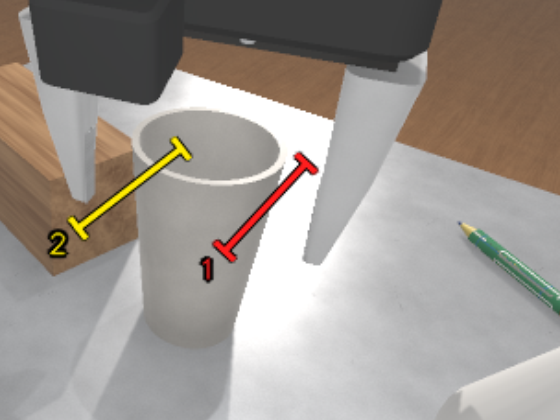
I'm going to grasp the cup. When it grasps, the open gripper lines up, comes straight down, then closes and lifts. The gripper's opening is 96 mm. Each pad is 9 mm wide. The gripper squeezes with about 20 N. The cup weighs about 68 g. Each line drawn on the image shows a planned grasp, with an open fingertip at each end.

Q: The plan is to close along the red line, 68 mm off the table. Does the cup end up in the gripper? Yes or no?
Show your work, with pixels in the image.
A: Open fingertips: (224, 251) and (306, 163)
Way in: a finger hits the cup at (243, 181).
Answer: No
